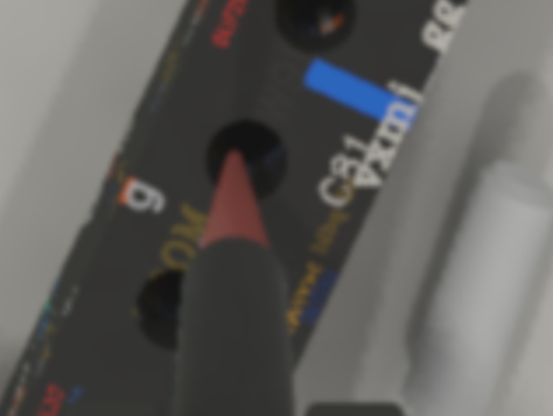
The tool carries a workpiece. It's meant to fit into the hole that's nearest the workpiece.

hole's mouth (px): (246, 161)
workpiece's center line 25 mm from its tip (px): (234, 241)
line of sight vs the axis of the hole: 21.0°
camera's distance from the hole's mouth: 20.5 cm
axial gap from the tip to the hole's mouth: 0.1 mm
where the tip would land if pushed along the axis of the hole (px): (234, 158)
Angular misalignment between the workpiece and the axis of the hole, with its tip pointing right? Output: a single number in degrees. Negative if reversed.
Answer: 0.0
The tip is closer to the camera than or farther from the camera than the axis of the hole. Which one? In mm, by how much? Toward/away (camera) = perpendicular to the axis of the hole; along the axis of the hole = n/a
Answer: 0.4 mm closer
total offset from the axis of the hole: 1.6 mm
